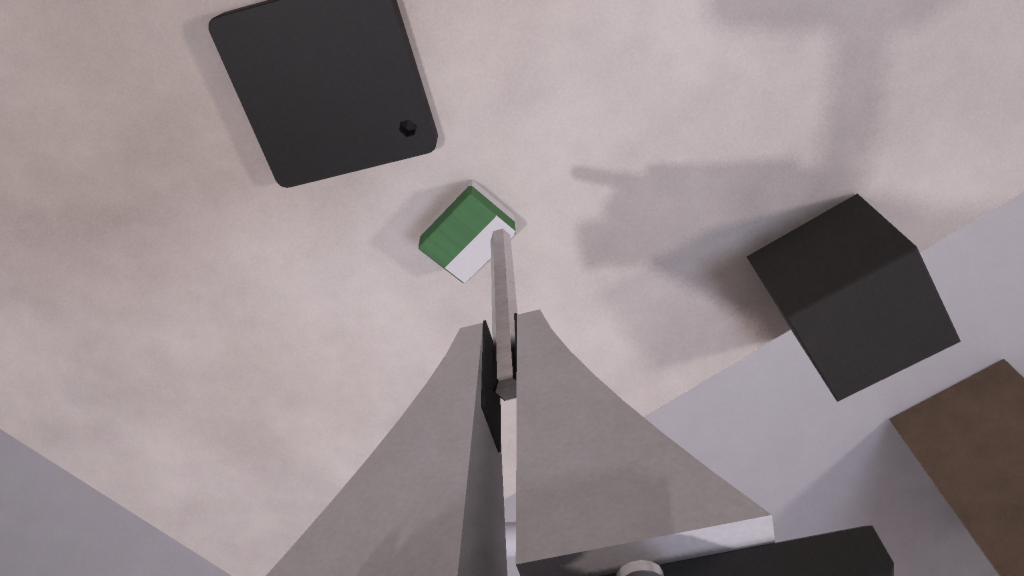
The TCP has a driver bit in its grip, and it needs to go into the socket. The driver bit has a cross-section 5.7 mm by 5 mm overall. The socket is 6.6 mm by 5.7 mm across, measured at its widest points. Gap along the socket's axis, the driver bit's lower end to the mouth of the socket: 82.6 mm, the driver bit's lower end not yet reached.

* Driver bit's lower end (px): [500, 237]
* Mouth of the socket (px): [407, 128]
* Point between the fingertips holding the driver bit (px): [507, 338]
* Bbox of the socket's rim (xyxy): [399, 120, 415, 136]
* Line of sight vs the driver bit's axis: 20°
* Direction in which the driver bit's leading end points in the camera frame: [-0.03, -0.41, 0.91]
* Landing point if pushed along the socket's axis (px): [499, 140]
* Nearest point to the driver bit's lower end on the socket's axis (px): [375, 223]
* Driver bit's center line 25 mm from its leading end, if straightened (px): [501, 282]

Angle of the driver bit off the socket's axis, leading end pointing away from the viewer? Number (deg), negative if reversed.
6

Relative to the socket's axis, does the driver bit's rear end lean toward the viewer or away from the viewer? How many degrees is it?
6° toward

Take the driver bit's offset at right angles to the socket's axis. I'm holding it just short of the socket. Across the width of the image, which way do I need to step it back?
To the left.

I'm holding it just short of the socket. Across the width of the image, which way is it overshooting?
To the right.
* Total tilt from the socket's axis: 6°
